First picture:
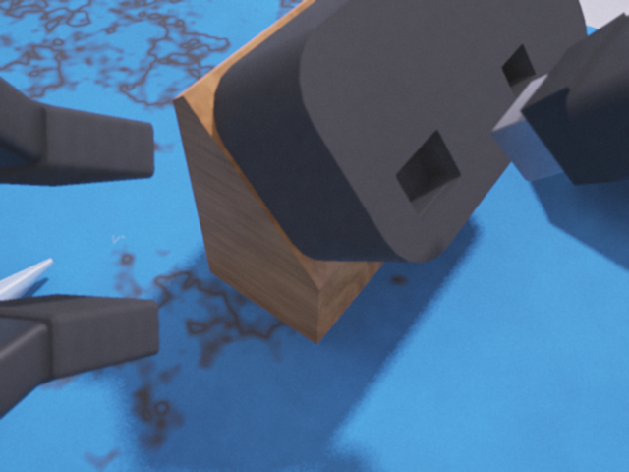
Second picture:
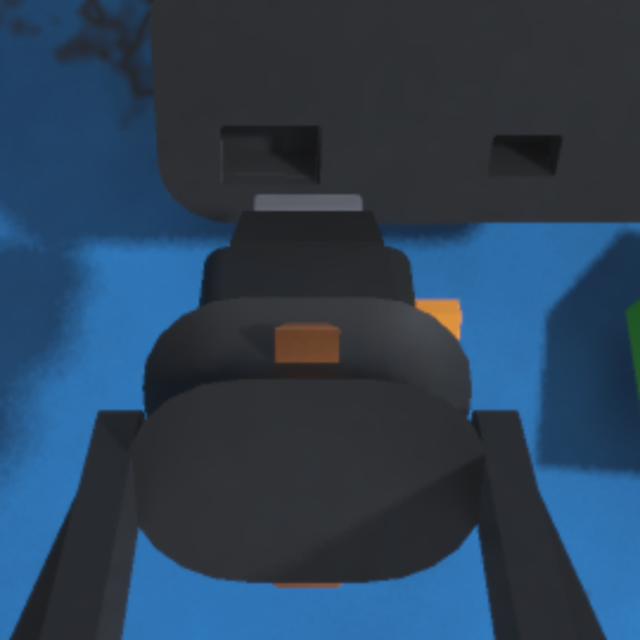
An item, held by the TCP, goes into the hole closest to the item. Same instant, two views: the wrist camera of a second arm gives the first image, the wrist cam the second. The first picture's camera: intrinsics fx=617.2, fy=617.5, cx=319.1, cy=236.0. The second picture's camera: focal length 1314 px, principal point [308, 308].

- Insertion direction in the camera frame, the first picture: [-0.62, 0.02, 0.78]
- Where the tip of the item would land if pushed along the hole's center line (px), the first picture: [434, 148]

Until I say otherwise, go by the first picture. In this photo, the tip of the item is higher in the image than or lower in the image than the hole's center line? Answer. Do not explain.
Higher
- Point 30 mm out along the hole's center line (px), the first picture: [575, 156]

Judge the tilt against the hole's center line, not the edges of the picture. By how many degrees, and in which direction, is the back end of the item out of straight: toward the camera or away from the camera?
8°, toward the camera

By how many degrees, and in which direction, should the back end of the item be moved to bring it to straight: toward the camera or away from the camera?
8°, away from the camera

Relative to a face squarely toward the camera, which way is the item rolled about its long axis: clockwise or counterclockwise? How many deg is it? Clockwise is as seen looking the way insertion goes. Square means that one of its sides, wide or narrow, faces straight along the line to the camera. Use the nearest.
Counterclockwise, 23°
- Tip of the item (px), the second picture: [307, 226]
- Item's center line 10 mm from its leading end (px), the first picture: [576, 113]
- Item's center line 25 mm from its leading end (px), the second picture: [307, 322]
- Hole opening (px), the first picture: [430, 175]

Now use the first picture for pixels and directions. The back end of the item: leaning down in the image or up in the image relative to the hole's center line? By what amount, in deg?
Up, 9°
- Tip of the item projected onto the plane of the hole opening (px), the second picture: [301, 139]
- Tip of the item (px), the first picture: [527, 131]
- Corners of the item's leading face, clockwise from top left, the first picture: [529, 84], [562, 130], [525, 181], [489, 133]
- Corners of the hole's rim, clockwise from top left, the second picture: [220, 125], [322, 126], [319, 185], [220, 185]
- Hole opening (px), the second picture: [270, 156]
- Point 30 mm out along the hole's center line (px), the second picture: [275, 288]
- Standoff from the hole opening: 20.6 mm

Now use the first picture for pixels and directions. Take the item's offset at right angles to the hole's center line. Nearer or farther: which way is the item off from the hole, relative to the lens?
Farther
